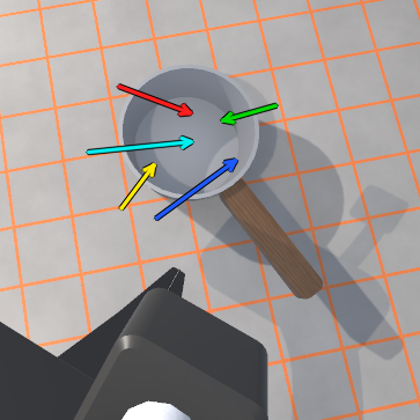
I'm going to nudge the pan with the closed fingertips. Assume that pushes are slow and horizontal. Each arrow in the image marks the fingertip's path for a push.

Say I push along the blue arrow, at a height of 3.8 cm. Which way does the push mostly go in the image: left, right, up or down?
right

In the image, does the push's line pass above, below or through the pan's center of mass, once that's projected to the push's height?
Below it

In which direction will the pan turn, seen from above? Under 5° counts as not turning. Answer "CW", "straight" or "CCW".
CCW
